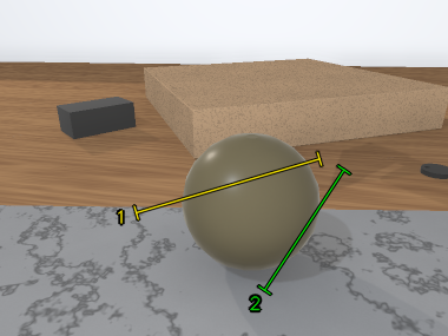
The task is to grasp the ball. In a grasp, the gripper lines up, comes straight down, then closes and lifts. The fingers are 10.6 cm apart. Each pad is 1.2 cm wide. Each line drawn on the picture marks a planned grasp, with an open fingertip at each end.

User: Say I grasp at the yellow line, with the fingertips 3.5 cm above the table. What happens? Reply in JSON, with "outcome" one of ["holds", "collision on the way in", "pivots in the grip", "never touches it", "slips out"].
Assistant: {"outcome": "holds"}
